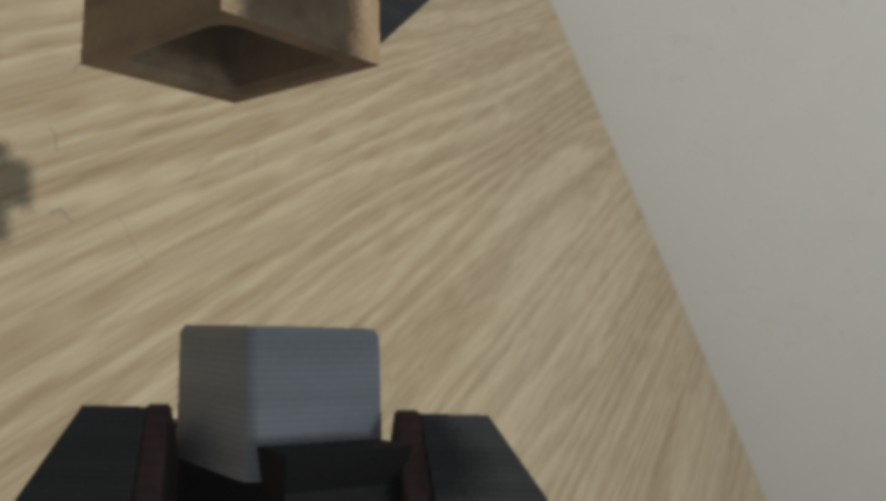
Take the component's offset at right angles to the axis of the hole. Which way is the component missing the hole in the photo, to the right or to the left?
It's missing it to the right.
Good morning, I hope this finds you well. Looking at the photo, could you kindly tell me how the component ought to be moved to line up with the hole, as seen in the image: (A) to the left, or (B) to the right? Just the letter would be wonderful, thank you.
A
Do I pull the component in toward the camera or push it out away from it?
Pull it in toward the camera, 7.4 mm.
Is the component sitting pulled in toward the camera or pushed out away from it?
Pushed out away from the camera, 7.4 mm.
